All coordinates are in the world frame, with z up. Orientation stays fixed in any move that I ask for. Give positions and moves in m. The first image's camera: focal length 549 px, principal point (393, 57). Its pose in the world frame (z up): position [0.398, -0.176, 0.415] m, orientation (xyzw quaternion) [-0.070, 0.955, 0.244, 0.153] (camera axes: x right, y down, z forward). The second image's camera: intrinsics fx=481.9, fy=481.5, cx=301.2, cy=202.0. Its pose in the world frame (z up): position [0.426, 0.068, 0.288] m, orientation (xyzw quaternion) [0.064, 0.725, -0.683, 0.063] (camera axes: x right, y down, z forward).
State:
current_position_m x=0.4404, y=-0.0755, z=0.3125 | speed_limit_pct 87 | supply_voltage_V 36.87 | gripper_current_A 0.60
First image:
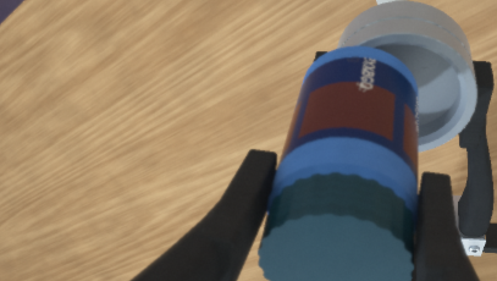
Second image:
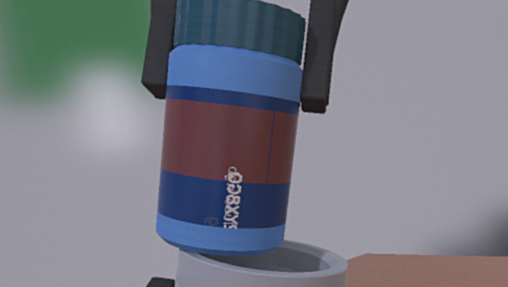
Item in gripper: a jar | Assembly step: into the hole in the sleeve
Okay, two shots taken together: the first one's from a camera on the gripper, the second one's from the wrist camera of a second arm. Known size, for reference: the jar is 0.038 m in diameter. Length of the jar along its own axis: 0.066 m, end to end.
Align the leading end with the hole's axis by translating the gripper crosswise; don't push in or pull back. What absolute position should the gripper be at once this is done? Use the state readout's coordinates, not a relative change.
x=0.4271, y=-0.0728, z=0.3081
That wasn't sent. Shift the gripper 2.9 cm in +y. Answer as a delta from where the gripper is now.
x=0.0000, y=0.0290, z=0.0000
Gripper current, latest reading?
0.60 A
